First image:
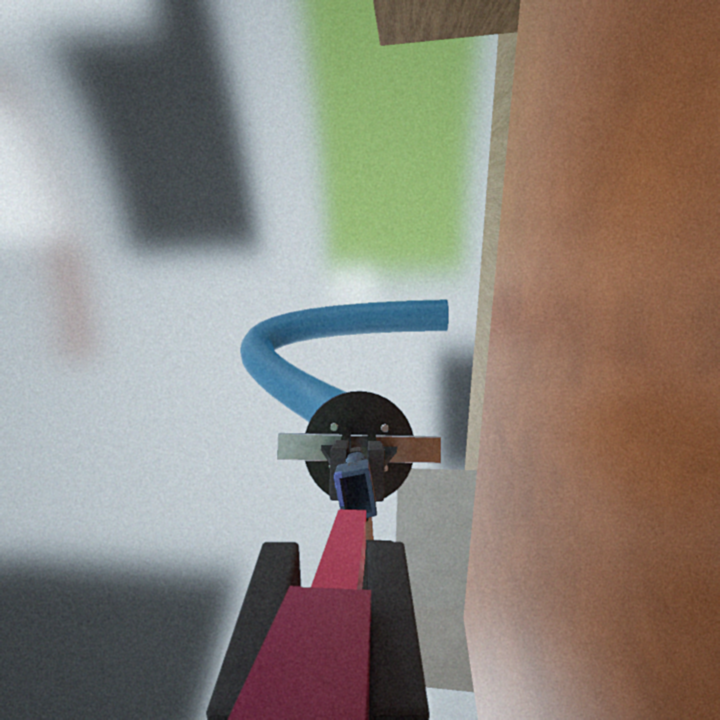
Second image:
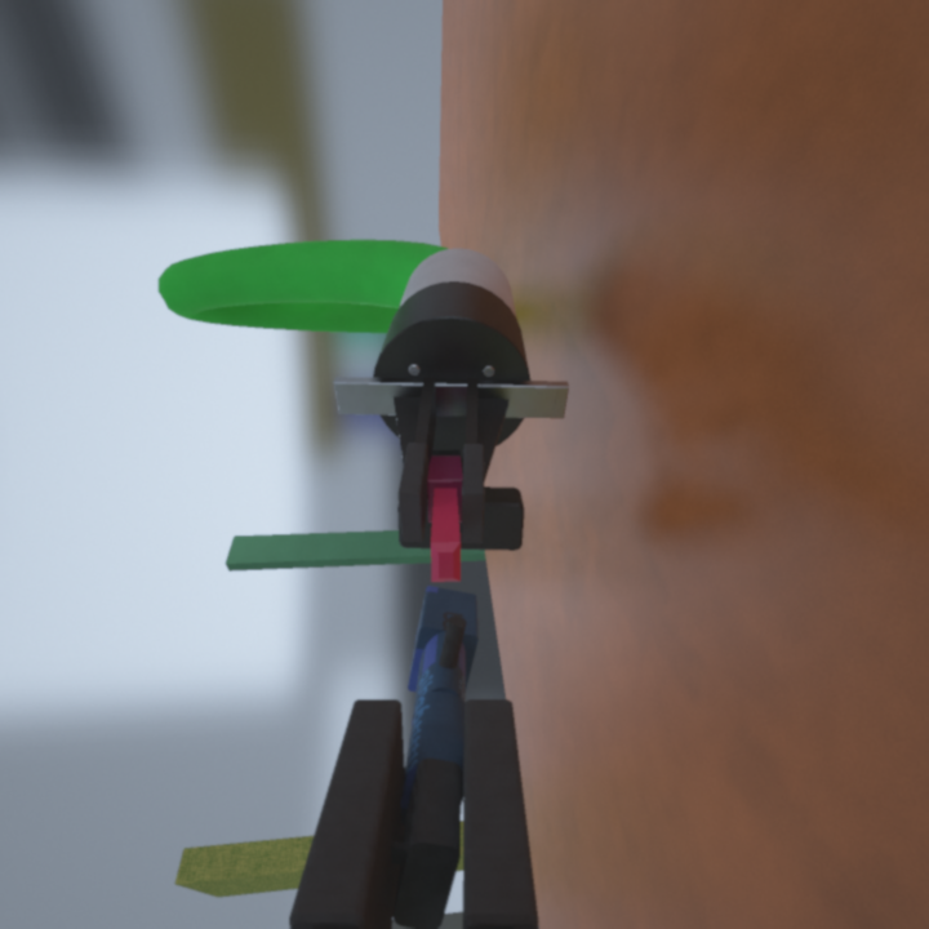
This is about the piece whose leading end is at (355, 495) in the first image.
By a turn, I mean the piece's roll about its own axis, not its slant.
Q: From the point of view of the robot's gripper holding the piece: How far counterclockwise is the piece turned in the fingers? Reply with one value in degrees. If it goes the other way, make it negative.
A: -12
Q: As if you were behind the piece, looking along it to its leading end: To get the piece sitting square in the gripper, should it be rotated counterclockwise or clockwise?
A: Counterclockwise
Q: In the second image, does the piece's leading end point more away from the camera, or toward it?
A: Away
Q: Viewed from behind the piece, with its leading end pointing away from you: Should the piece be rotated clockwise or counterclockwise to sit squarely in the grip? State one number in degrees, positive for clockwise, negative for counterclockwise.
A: -12
